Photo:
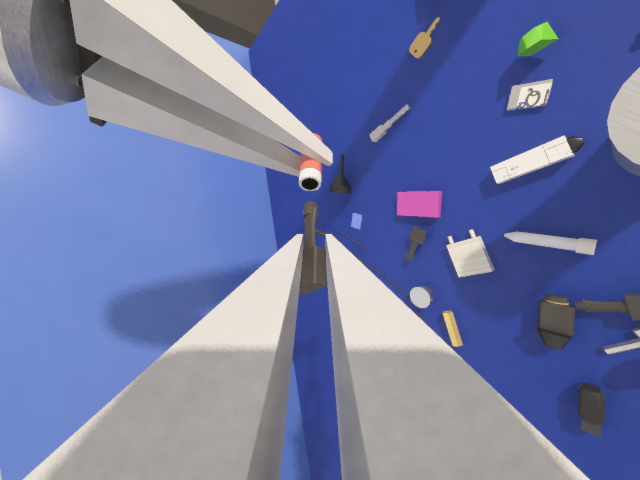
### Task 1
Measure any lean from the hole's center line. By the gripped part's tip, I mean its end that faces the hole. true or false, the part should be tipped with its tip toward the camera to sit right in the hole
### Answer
false
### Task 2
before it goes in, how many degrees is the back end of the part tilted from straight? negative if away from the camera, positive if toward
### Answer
-1.7°
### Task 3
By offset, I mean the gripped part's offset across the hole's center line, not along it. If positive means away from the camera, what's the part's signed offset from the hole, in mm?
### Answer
+10 mm
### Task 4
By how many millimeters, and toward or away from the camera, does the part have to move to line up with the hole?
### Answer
10 mm toward the camera.
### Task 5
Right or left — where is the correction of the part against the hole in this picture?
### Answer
Left
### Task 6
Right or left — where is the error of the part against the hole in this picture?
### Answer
Right
